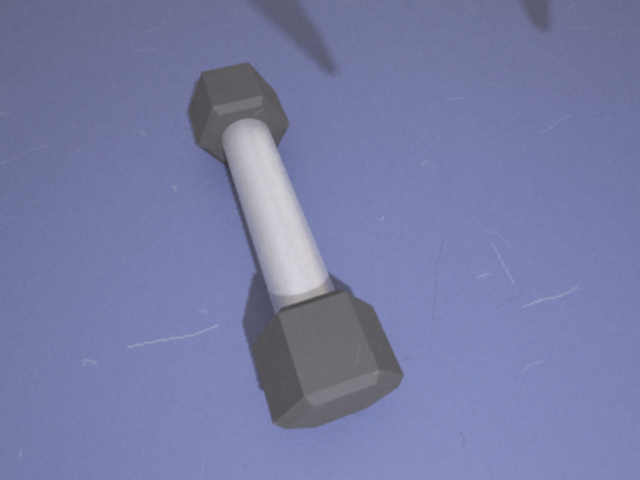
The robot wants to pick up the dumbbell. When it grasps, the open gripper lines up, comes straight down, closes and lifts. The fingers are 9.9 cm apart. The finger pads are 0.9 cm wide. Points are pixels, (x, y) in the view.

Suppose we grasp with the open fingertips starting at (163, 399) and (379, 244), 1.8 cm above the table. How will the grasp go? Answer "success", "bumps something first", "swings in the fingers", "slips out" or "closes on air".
slips out
